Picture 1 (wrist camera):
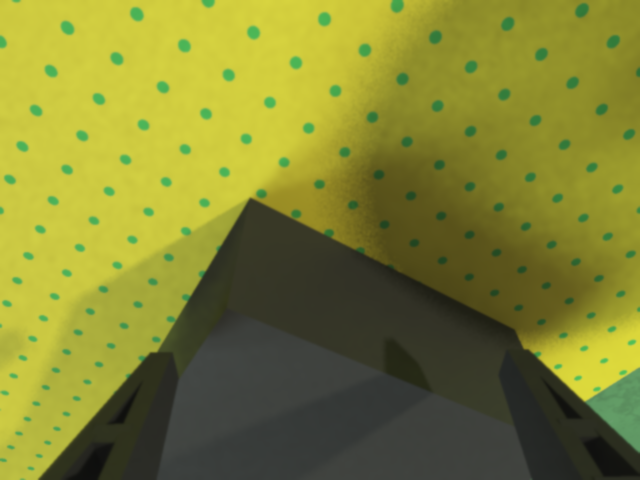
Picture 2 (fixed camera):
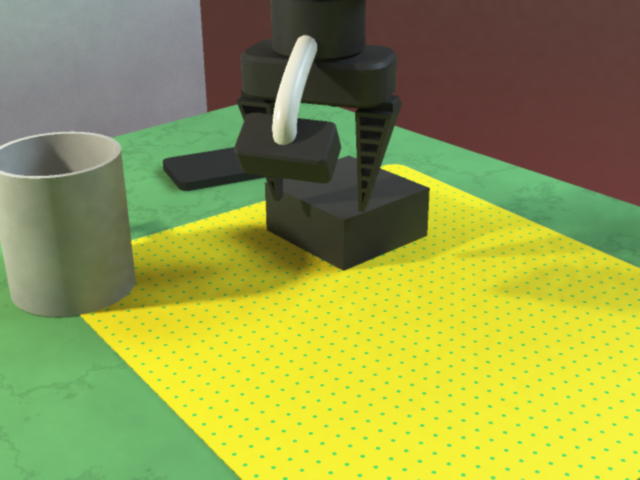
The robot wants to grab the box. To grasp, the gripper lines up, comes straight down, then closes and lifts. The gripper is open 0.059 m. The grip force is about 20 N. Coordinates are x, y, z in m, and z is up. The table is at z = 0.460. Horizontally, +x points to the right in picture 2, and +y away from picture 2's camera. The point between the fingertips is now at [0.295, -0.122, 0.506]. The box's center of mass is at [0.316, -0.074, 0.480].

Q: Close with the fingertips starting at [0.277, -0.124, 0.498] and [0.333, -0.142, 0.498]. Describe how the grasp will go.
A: It slips out as the fingers close.
